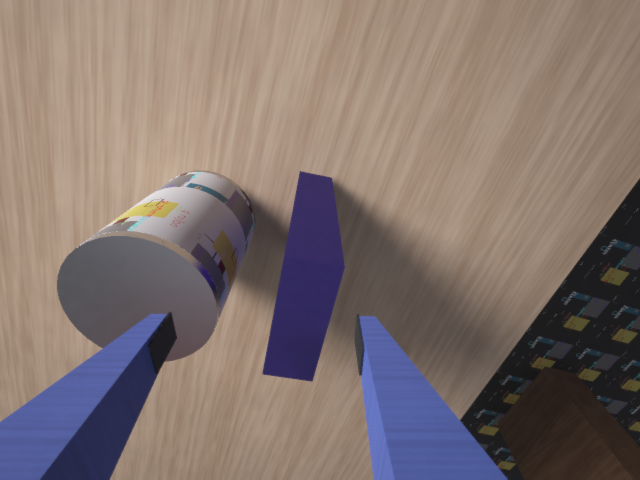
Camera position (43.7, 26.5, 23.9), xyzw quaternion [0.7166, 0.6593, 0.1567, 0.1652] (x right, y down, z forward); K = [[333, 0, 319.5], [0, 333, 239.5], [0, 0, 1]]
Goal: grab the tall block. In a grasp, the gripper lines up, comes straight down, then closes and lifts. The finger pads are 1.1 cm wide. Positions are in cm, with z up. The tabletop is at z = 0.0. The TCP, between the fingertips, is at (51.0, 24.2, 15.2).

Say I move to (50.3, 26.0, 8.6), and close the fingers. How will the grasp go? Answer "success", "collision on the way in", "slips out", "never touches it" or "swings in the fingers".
success

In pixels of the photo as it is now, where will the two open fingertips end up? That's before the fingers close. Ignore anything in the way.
(258, 221) and (379, 223)

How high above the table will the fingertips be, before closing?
8.6 cm

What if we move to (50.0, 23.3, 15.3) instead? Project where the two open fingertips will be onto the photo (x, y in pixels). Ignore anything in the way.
(137, 302) and (325, 304)

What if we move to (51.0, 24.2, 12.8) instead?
(198, 283) and (349, 285)
